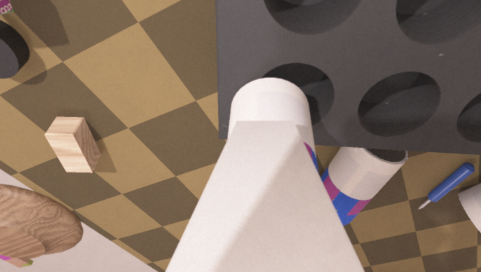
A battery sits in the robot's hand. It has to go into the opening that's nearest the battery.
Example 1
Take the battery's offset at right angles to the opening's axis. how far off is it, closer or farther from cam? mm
farther, 5.0 mm
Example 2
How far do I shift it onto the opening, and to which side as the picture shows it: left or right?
10.2 mm to the right
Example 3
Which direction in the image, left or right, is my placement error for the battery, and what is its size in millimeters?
Left, 10.2 mm
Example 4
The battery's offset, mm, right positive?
-10.2 mm
